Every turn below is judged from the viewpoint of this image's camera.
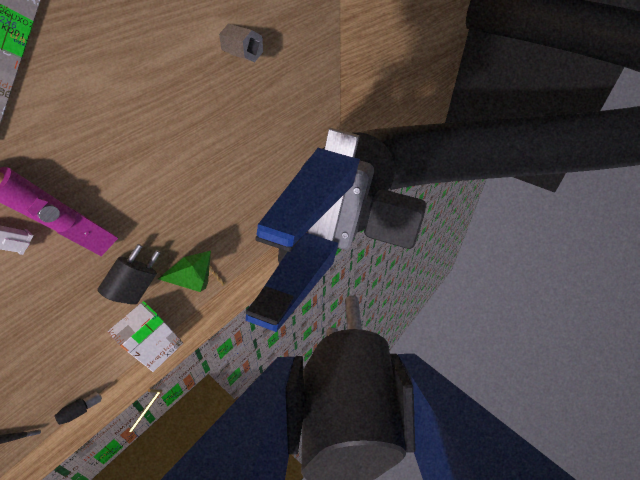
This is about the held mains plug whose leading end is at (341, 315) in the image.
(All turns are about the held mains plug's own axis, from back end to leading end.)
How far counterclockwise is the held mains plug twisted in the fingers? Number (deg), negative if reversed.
-21

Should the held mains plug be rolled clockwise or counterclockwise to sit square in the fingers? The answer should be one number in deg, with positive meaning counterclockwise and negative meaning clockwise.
21

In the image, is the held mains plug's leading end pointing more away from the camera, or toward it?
away
